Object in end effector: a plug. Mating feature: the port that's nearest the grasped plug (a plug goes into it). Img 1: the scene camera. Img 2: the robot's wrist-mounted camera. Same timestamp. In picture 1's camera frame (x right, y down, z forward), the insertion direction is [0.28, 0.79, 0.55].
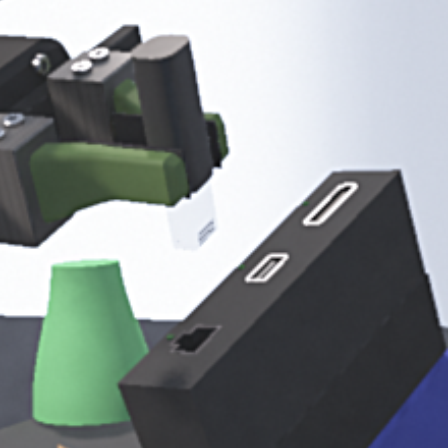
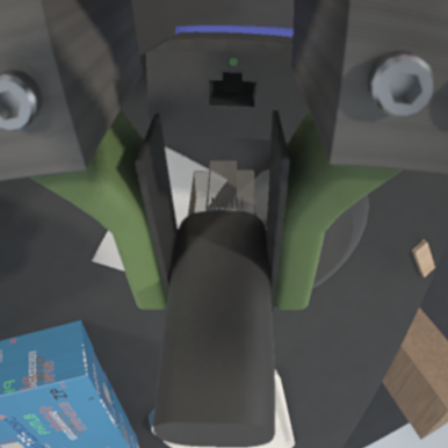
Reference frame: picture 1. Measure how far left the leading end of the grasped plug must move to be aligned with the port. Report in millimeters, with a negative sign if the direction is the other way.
8
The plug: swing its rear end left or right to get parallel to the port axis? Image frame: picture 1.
left
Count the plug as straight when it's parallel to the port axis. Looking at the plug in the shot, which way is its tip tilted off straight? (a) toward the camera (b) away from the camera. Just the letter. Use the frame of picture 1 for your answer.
b
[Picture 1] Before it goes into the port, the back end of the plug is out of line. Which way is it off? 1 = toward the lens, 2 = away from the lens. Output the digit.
1
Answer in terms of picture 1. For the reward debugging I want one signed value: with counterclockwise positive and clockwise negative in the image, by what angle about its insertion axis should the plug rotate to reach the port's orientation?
-3.3°
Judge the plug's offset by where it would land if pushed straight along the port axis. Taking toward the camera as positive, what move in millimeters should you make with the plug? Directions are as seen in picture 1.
-8 mm
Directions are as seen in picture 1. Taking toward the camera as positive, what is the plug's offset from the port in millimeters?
8 mm
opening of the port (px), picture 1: x=196, y=339
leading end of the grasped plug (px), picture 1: x=196, y=239
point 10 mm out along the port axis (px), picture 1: x=184, y=306
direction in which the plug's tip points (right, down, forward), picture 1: [0.15, 0.78, 0.61]
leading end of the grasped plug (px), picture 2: x=224, y=183
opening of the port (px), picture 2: x=232, y=93
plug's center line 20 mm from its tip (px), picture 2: x=221, y=256
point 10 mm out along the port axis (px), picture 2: x=231, y=103
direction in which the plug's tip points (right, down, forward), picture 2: [0.04, -0.77, 0.64]
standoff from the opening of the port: 30 mm
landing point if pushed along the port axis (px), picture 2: x=229, y=133
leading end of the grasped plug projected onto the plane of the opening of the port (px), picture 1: x=230, y=342
